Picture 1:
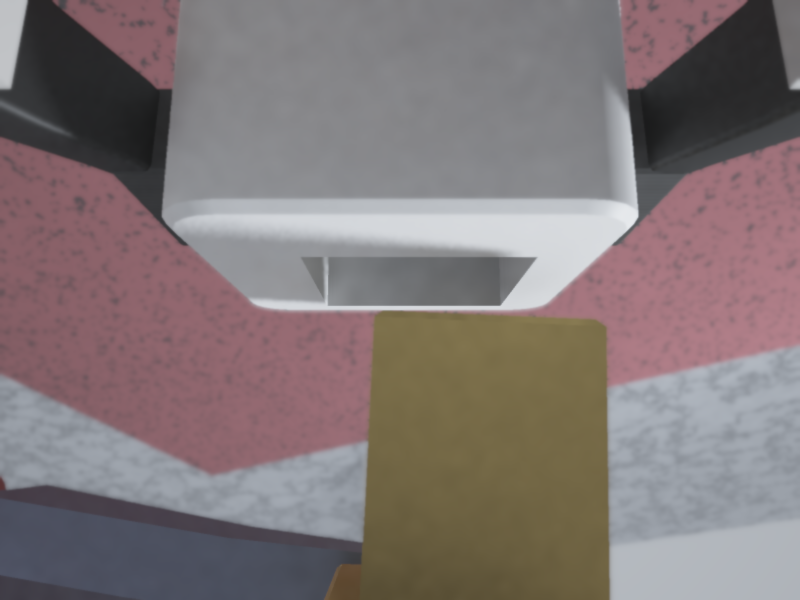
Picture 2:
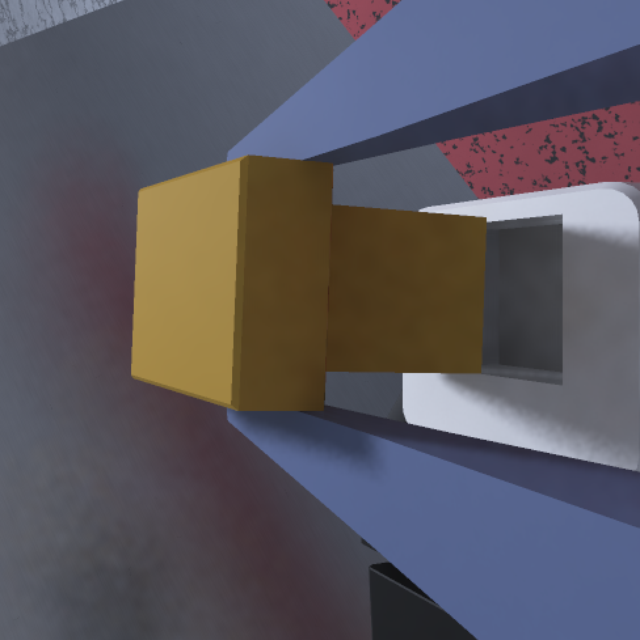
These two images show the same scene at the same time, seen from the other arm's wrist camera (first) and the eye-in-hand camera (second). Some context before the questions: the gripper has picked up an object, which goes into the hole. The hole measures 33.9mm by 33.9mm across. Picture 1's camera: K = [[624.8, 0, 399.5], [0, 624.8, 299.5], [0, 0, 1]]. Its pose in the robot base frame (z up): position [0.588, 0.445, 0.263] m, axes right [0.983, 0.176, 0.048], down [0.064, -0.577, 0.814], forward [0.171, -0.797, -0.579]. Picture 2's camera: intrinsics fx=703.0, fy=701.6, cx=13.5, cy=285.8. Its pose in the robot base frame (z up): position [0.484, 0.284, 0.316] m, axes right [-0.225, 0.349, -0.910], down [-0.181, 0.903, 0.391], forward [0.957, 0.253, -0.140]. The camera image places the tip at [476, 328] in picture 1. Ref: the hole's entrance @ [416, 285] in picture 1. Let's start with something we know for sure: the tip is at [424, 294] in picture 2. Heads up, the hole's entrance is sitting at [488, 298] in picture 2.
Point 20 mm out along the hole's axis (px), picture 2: [410, 298]
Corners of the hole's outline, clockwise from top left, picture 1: [300, 257], [537, 257], [500, 305], [327, 305]
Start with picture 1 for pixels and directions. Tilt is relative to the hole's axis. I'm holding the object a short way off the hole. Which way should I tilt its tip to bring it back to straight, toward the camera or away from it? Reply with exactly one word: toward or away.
away
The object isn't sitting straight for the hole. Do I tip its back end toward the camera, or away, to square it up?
Toward
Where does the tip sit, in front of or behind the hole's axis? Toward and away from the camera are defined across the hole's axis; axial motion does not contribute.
Behind
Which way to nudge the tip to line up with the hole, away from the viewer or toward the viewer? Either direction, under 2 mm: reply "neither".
neither
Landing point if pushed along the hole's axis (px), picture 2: [451, 294]
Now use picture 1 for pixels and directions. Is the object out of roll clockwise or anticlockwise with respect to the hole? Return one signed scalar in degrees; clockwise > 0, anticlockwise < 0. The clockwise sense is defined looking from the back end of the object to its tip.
0.0
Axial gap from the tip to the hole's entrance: 7.2 mm
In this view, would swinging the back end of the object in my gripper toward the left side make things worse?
Yes
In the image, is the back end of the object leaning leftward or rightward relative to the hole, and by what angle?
Leftward, 2.7°
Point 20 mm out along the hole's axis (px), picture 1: [416, 404]
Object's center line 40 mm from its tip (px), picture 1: [470, 580]
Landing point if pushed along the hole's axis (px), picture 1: [475, 286]
